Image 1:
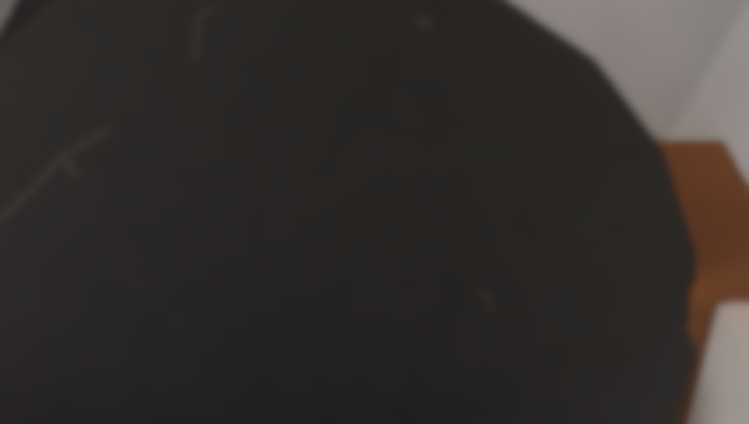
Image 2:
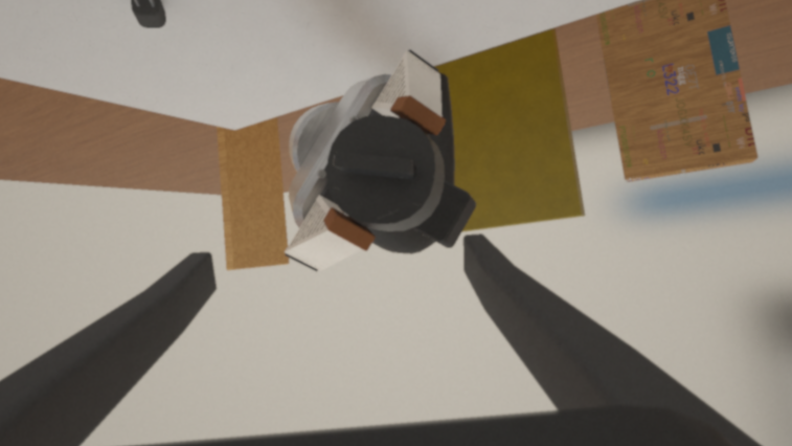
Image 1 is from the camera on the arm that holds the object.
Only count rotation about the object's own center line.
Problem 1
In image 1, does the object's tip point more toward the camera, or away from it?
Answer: away
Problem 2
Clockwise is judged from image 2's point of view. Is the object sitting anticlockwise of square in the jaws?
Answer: yes
